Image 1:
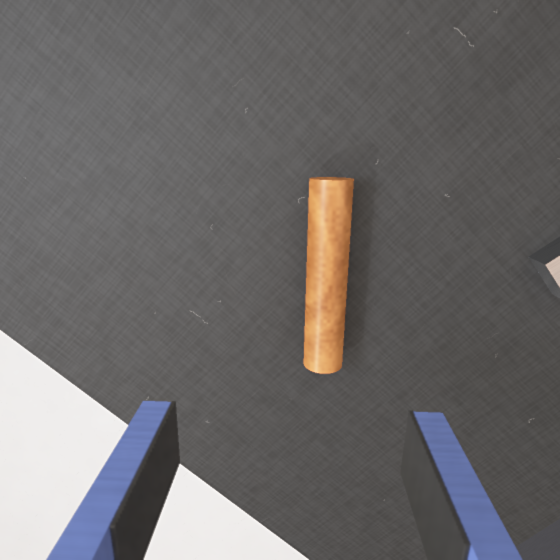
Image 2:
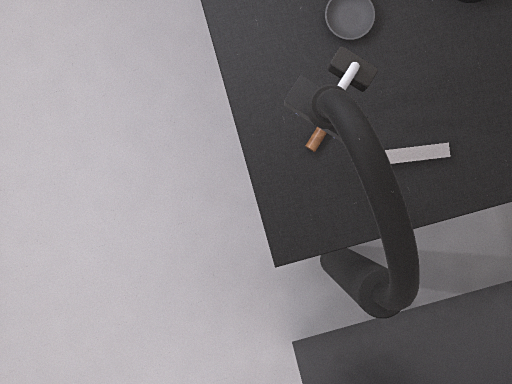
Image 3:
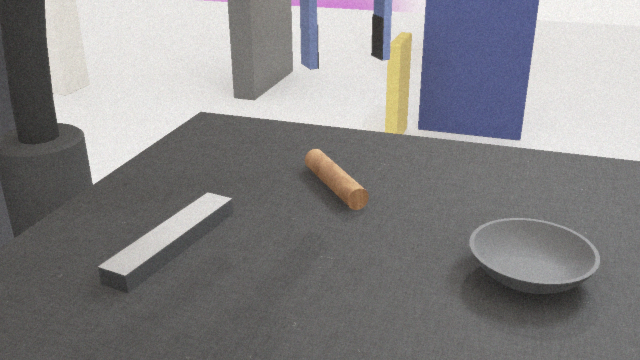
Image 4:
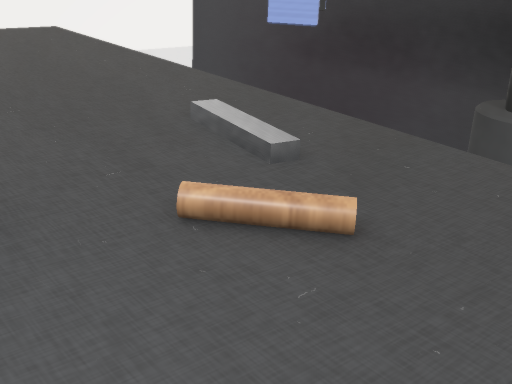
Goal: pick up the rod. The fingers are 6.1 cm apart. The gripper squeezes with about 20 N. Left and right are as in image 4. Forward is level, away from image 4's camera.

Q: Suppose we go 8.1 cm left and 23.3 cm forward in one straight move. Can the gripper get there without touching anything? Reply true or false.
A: true
